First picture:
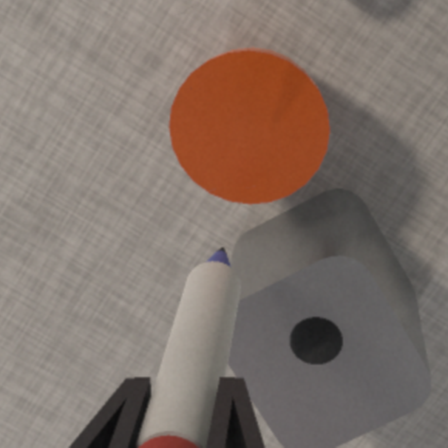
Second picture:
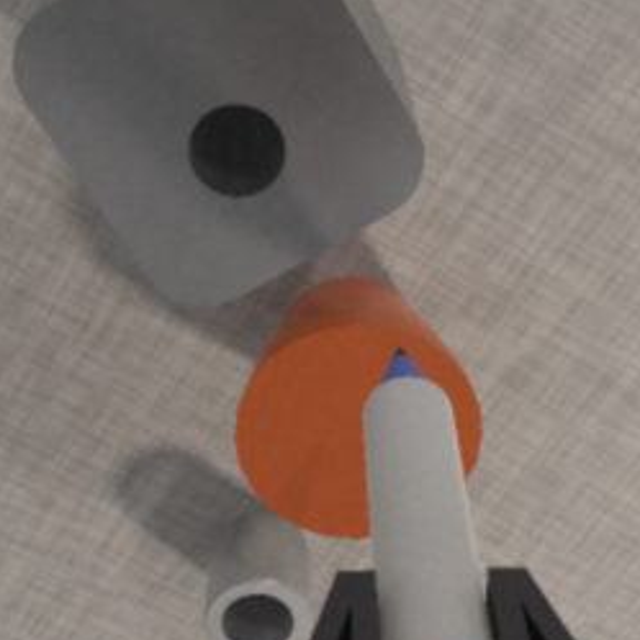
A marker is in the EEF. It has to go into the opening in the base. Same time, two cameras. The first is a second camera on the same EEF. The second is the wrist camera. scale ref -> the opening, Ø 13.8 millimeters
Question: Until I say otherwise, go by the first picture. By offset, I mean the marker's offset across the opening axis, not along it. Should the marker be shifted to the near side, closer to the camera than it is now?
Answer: No
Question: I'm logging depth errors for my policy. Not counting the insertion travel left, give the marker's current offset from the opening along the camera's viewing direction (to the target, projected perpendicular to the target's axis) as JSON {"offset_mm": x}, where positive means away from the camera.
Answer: {"offset_mm": -25.2}
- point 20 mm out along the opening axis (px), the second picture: [233, 203]
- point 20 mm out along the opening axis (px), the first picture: [314, 386]
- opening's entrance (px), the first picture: [316, 341]
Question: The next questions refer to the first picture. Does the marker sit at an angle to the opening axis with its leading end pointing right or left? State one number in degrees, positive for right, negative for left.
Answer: -1.1
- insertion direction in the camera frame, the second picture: [-0.03, -0.47, 0.88]
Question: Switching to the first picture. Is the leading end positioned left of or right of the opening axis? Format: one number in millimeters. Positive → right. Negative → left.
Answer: -26.4
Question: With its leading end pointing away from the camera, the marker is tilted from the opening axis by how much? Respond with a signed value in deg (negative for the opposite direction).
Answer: 0.3
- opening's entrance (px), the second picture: [237, 151]
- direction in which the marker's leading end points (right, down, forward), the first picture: [0.00, -0.26, 0.97]
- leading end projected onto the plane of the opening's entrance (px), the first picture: [225, 237]
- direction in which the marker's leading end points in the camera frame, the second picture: [-0.01, -0.47, 0.88]
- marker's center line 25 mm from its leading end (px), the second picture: [410, 438]
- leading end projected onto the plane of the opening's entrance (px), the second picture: [396, 329]
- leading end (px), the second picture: [399, 350]
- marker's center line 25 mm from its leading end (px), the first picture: [210, 299]
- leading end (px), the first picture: [222, 249]
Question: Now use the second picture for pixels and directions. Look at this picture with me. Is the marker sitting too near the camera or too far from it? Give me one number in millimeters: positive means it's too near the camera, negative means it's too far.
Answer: -29.6 mm
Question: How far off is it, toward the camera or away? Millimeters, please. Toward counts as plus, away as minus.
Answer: -29.6 mm
